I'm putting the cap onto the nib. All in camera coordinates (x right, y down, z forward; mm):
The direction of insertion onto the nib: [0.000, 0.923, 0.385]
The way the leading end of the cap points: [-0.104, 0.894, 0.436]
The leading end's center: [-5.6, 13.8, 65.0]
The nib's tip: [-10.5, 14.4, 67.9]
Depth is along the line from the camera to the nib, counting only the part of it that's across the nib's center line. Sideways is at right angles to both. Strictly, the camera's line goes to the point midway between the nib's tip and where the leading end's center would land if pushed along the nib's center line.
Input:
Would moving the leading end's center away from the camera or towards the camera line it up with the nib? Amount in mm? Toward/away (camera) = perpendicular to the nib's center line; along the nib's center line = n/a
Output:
3 mm away
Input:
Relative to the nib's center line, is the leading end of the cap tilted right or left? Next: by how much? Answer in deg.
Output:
5 degrees left
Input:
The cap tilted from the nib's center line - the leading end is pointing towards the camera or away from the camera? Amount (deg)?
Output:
4 degrees away
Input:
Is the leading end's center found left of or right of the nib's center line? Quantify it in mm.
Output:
4 mm right
